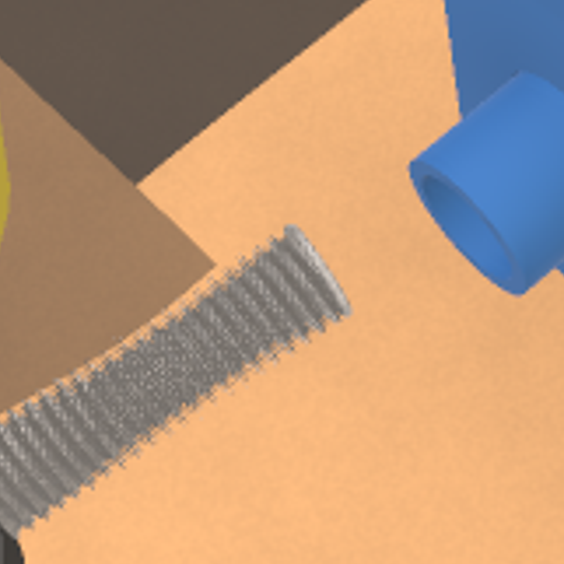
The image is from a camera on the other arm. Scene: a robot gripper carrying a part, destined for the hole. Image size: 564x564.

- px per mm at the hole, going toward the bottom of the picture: 15.2

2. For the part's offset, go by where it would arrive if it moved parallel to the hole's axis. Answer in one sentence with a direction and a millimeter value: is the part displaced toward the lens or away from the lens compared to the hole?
It is displaced 8.7 mm away from the lens.
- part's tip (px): (322, 267)

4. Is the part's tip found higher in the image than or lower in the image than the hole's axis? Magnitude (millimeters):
higher, 4.2 mm
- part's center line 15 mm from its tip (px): (142, 388)
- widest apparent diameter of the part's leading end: 110 px
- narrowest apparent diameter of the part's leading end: 10 px
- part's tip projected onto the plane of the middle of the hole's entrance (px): (403, 200)
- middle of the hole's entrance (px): (466, 228)

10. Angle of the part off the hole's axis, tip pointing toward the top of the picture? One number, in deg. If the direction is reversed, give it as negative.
-6

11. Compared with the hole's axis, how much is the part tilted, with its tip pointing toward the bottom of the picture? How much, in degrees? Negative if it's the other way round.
6
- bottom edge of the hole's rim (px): (509, 280)
